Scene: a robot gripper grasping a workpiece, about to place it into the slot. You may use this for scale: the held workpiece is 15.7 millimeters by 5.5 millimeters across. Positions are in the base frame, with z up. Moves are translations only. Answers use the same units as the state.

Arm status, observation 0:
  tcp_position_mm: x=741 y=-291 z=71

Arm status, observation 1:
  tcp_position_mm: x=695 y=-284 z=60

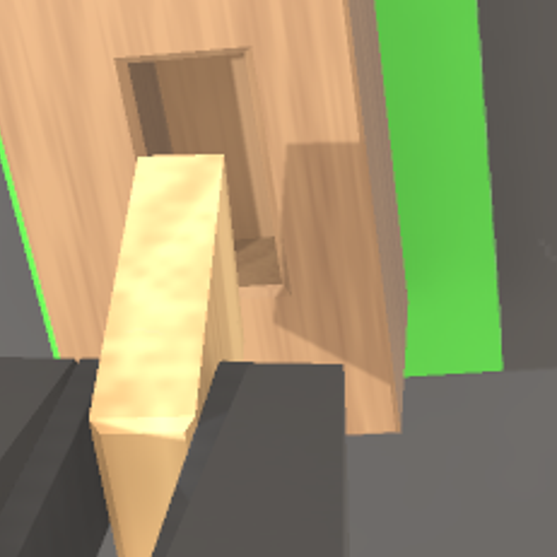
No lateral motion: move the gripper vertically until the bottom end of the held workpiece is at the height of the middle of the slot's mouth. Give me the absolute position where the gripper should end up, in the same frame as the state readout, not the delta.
x=695 y=-284 z=51
